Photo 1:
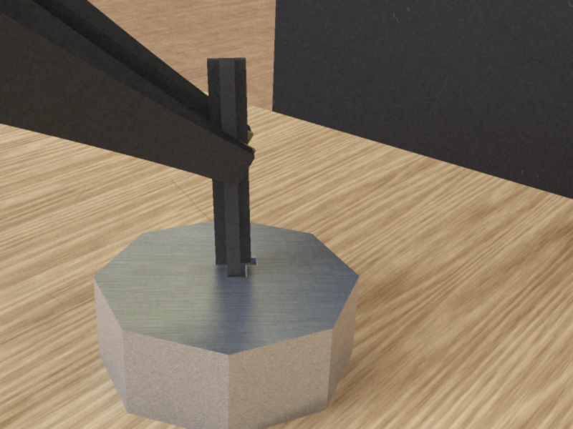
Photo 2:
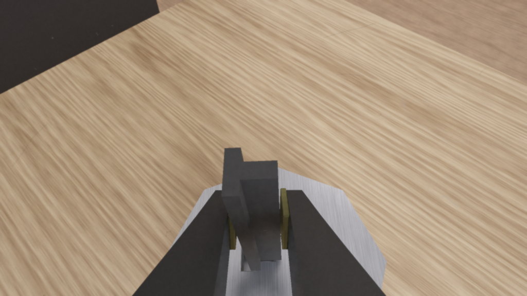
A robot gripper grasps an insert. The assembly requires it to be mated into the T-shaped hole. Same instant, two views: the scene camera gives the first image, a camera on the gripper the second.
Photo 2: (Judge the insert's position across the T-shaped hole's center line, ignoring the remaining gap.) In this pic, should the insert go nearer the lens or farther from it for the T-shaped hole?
Farther
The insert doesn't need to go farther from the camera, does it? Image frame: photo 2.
Yes, it does.
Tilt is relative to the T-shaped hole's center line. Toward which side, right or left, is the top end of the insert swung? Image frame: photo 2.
left
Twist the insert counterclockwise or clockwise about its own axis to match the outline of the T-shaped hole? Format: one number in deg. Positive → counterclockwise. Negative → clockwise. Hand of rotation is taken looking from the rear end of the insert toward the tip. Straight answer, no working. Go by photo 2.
-1
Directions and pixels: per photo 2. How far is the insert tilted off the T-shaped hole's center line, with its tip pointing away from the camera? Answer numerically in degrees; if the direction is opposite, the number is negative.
2
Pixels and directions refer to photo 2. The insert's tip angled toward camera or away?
away
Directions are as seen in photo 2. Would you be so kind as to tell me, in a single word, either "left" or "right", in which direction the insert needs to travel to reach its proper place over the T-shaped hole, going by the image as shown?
left
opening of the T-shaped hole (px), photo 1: (236, 266)
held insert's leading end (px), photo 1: (233, 266)
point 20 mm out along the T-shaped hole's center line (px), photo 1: (237, 218)
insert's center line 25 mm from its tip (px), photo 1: (231, 203)
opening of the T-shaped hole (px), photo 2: (258, 253)
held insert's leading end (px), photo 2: (266, 254)
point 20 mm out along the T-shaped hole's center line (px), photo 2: (258, 237)
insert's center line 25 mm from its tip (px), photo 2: (262, 236)
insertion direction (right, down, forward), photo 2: [-0.01, 0.59, 0.81]
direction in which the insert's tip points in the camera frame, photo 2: [0.05, 0.55, 0.83]
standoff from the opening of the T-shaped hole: 0.2 cm
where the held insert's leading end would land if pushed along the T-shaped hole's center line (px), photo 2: (266, 255)
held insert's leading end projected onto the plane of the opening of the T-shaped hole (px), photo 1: (233, 270)
